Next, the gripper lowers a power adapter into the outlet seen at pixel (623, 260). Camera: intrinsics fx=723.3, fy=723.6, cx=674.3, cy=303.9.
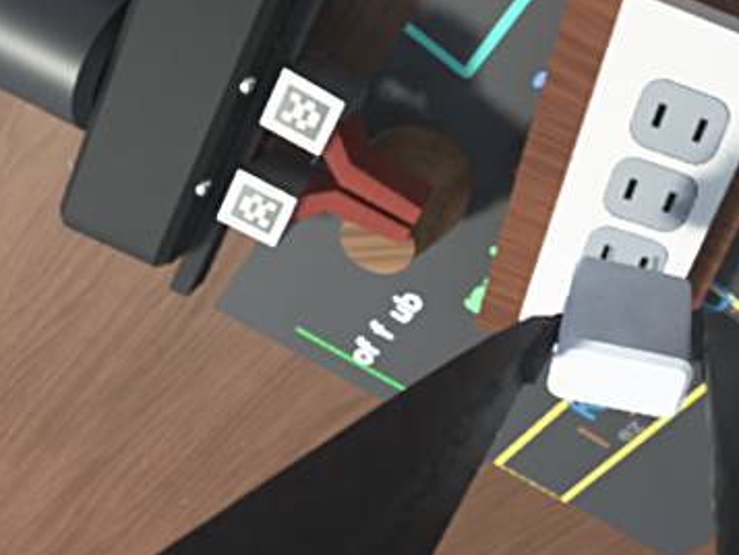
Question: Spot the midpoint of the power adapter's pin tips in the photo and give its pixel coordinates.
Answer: [632, 260]

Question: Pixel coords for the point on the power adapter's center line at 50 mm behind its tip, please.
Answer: [620, 378]

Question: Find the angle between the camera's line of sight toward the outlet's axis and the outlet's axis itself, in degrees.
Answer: 32 deg

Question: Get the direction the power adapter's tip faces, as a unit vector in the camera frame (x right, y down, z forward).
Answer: [0.01, -0.59, 0.81]

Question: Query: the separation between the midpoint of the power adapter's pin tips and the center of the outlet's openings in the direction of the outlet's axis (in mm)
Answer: 25.5 mm

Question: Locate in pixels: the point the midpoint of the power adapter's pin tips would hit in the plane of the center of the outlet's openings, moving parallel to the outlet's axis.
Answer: [634, 217]

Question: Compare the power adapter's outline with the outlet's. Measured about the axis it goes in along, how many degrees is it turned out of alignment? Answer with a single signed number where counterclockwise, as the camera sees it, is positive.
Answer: +6 degrees

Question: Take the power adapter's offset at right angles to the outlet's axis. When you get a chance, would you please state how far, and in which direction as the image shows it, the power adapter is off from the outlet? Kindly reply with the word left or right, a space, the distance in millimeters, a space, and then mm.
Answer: right 2.5 mm

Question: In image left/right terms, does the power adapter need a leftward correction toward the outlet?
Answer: Yes

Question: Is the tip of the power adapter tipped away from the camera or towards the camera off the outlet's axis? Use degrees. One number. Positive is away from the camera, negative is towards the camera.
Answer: -1

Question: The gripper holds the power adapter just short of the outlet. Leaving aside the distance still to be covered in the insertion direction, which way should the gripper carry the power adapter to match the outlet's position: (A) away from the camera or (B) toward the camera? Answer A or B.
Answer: A

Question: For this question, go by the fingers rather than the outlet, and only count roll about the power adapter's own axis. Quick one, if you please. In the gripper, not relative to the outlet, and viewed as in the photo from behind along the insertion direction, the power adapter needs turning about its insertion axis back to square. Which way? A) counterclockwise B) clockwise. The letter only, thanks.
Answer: A

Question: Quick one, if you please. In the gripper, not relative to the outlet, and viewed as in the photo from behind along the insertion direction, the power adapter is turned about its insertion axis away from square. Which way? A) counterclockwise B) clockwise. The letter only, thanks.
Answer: B

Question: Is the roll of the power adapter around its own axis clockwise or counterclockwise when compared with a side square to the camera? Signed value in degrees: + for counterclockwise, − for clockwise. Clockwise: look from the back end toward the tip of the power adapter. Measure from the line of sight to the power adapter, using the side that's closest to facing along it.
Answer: -8

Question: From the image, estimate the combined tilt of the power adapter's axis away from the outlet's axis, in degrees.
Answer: 2 deg
